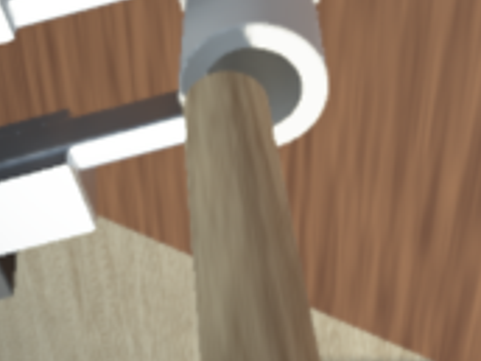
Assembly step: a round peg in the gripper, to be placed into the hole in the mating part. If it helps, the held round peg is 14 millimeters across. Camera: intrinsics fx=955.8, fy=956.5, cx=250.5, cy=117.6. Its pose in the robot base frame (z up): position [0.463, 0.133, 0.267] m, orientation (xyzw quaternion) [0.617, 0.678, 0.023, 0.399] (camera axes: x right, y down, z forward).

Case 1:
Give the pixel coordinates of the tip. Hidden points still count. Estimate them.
(224,100)

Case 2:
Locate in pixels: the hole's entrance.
(253,90)

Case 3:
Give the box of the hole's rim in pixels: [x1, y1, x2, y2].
[203, 46, 303, 130]

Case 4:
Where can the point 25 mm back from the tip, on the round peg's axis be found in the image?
(237,197)

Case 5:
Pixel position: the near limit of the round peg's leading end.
(224,75)

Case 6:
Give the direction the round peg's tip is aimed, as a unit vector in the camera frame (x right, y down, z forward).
[-0.10, -0.57, 0.82]

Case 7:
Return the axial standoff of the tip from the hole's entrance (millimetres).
3

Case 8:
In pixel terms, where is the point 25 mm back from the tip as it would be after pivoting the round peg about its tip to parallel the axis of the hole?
(224,198)

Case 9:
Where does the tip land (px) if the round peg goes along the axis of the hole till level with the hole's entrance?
(224,92)

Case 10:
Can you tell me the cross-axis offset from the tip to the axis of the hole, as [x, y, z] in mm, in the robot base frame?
[0.0, 4.0, -2.5]

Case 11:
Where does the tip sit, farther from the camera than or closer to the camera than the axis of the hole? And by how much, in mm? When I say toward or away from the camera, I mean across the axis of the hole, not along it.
0 mm

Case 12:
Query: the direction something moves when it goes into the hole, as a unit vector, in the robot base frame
[0.00, -0.53, -0.85]

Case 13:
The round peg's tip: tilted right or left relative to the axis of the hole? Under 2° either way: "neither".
Left

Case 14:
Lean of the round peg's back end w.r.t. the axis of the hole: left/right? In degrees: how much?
4.5° right

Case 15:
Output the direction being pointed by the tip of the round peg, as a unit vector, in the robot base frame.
[-0.01, -0.60, -0.80]
